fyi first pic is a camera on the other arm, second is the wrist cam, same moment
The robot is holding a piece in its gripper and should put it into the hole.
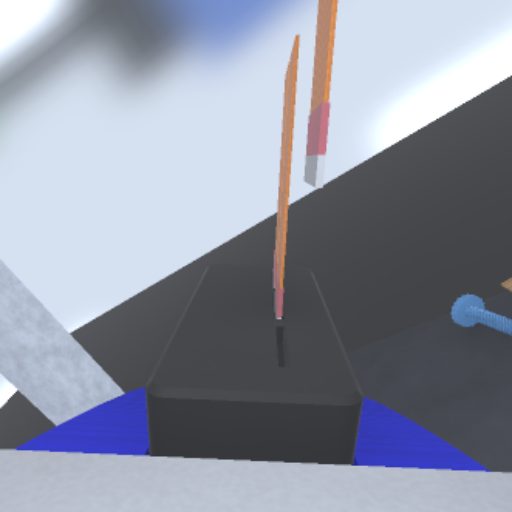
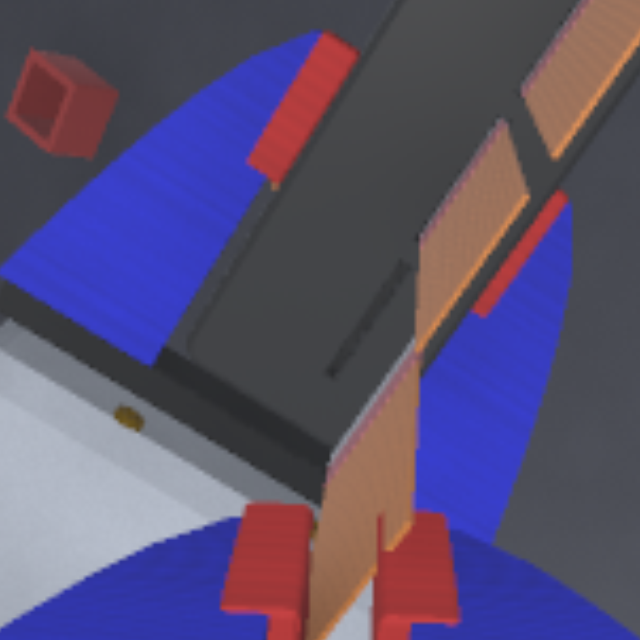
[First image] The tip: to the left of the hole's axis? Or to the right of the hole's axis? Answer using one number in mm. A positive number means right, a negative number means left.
3.0

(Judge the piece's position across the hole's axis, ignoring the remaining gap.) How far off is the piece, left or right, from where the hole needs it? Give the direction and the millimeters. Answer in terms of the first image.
3.0 mm right

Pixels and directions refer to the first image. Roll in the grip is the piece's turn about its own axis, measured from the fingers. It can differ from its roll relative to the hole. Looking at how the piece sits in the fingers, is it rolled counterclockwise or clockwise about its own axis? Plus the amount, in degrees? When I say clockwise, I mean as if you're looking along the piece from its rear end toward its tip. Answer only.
29.8° clockwise
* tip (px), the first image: (312, 184)
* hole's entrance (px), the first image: (281, 343)
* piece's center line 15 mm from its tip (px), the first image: (321, 69)
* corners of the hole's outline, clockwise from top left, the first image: (275, 324), (283, 324), (288, 366), (278, 366)
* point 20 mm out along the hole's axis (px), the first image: (289, 227)
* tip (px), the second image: (376, 398)
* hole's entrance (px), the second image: (367, 321)
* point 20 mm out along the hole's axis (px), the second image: (359, 367)
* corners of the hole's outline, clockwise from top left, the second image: (401, 261), (410, 268), (334, 379), (325, 373)
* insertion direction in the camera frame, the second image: [0.07, -0.41, 0.91]
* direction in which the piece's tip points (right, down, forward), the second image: [0.07, -0.40, 0.91]
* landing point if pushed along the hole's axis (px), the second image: (384, 333)
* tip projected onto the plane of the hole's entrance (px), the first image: (298, 343)

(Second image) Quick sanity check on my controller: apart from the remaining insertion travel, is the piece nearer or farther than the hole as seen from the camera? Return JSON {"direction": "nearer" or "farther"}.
{"direction": "farther"}

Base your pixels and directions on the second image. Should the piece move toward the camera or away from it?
toward
